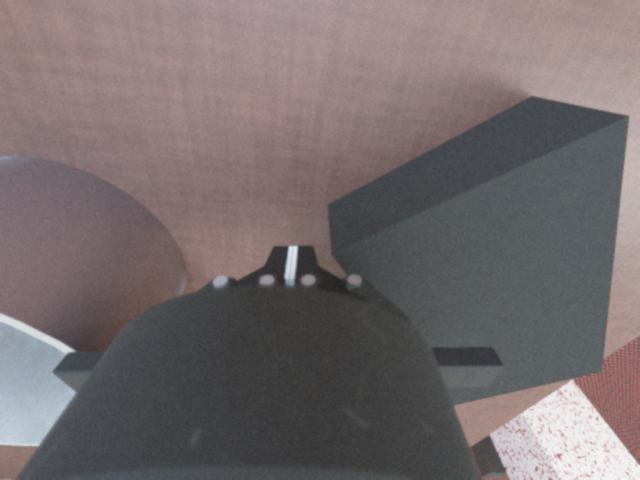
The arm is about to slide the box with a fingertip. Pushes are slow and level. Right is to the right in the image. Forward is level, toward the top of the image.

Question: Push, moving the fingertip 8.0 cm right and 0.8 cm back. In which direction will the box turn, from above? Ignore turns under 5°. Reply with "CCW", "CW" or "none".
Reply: CW

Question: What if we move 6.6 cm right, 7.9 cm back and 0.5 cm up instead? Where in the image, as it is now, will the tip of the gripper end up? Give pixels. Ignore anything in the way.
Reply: [413, 366]

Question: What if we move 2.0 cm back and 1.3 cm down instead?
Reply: [298, 273]
